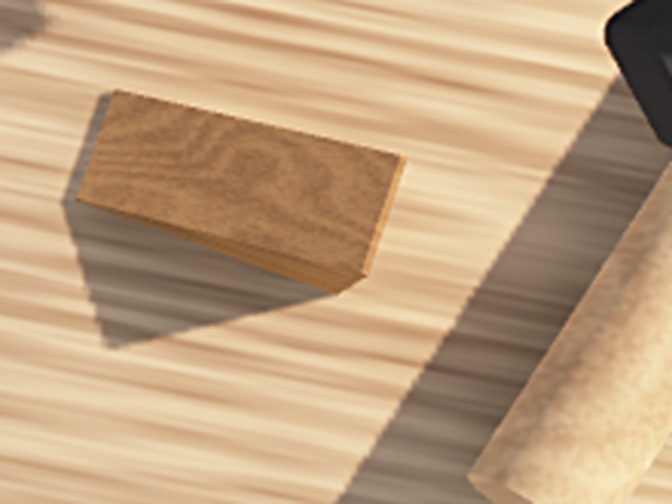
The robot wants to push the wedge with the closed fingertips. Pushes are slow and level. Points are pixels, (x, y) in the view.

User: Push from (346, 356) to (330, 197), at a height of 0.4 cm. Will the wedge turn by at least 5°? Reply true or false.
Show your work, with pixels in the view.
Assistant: In the view, it goes mostly up.
The center of mass is at (271, 197). Projected to the push's height, it's at (265, 204).
The push's line passes right of the center of mass.
Pushing up, right of the center of mass, turns it counterclockwise.
Answer: true
